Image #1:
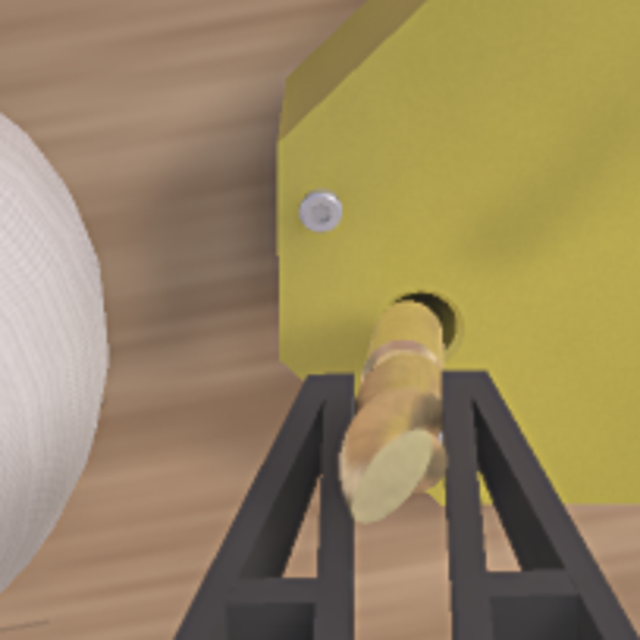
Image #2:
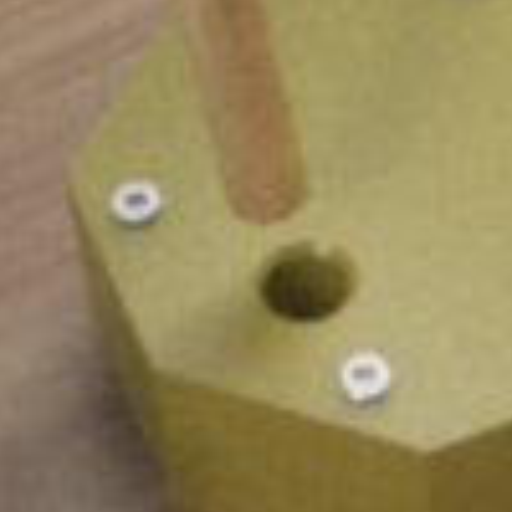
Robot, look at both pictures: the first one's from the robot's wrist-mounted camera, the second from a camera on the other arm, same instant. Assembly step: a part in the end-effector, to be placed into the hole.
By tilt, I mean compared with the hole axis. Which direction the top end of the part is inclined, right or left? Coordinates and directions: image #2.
It is inclined to the left.
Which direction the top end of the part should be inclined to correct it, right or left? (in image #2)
It should be inclined to the right.
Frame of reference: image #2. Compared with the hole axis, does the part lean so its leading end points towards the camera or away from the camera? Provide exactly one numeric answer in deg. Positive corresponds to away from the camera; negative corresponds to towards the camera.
-19.5
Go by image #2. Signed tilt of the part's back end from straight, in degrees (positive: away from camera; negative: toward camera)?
+19.5°
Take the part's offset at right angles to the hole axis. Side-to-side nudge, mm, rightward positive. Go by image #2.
2.8 mm
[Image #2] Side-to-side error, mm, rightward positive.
-2.8 mm
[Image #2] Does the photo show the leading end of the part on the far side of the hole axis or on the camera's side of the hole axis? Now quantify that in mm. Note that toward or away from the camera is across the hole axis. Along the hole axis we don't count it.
2.9 mm to the far side
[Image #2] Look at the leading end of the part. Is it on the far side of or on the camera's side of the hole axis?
far side
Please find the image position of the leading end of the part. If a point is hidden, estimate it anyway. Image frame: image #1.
(408, 336)
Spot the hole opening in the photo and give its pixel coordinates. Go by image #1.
(420, 329)
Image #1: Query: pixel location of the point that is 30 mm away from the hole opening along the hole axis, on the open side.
(426, 458)
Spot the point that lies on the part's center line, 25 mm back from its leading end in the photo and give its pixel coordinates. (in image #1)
(404, 364)
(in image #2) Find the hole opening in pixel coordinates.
(306, 281)
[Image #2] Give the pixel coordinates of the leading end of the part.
(271, 206)
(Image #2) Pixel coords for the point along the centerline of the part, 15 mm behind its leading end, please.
(239, 75)
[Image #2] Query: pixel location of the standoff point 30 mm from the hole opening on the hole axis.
(288, 75)
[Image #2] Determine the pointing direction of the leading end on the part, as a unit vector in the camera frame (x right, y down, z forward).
[0.17, 0.87, 0.45]
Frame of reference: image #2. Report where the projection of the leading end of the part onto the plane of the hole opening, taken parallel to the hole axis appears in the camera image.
(277, 262)
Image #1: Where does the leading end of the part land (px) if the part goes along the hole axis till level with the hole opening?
(407, 303)
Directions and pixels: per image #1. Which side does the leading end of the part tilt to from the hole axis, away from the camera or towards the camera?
away
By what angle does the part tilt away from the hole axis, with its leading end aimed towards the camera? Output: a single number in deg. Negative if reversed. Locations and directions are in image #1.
-20.9
